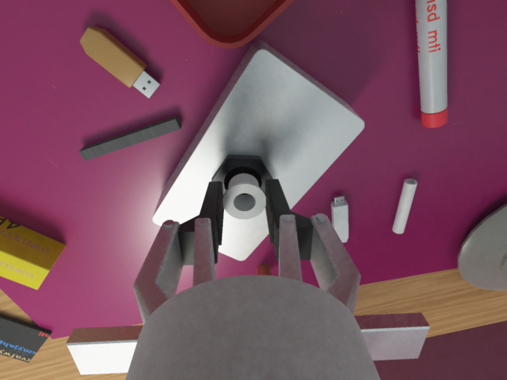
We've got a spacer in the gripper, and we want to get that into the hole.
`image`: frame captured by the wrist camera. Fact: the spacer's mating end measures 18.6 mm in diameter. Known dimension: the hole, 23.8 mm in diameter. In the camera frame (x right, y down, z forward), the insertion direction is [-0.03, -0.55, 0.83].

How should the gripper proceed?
It's lined up and straight, so slide it straight in.
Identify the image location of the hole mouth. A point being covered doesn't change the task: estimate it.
(242, 183)
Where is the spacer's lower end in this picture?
(243, 186)
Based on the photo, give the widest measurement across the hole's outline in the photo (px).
38 px
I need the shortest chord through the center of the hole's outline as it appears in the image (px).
32 px
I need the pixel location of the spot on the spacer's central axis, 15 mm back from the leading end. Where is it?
(244, 200)
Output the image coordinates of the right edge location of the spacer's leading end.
(258, 185)
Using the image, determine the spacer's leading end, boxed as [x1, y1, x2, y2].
[228, 173, 258, 198]
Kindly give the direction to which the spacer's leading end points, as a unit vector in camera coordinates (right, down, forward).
[-0.05, -0.55, 0.83]
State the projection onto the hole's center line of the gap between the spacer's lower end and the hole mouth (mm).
2.1 mm
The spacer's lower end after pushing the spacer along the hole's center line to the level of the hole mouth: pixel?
(243, 184)
